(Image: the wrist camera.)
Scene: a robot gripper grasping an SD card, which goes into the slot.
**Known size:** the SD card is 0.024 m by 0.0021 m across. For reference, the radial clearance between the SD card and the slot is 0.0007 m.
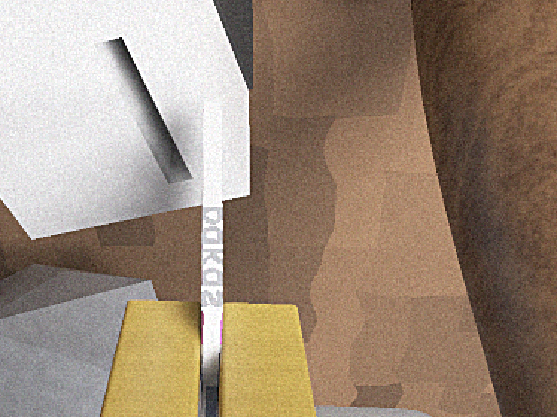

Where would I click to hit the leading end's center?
[210, 174]

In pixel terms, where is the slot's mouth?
[147, 116]

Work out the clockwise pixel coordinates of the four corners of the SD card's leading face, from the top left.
[203, 100], [221, 100], [216, 237], [201, 237]

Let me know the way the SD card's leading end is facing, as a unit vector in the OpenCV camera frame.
[0.02, -0.79, 0.61]

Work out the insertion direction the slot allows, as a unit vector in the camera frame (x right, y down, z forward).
[0.04, -0.83, 0.56]

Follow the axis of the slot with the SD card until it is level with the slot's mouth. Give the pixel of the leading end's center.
[211, 146]

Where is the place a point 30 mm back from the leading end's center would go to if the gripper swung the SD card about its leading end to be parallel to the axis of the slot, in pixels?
[205, 374]

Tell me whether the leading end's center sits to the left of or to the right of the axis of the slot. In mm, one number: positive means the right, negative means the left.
8.5

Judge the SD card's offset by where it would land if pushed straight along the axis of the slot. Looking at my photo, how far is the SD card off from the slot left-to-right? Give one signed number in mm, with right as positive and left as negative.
+8.5 mm

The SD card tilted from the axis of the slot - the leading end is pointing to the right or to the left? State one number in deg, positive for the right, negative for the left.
-1

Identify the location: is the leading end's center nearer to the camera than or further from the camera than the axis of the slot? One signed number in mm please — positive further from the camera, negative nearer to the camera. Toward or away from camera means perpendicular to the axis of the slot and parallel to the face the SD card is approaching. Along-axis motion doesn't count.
4.7

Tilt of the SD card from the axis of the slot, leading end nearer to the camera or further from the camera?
further

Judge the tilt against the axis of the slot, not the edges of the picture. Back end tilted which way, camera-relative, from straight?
Toward the camera.

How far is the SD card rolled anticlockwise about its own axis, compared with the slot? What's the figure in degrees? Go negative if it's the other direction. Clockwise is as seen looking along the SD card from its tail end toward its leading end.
-19

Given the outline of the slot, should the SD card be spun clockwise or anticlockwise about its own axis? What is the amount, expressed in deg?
anticlockwise, 19 degrees
